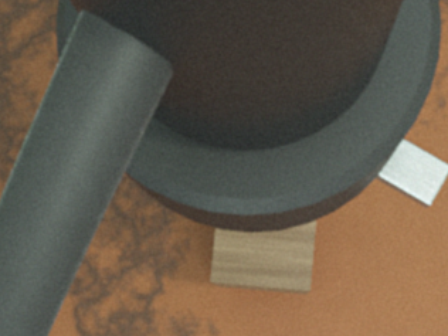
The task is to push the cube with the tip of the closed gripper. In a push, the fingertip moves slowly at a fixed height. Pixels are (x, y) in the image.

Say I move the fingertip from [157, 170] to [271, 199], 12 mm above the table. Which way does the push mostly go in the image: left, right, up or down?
right

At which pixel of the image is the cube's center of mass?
[265, 242]

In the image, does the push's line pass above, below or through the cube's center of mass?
Above it

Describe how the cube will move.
It slides, and turns clockwise by about 40° (seen from above).
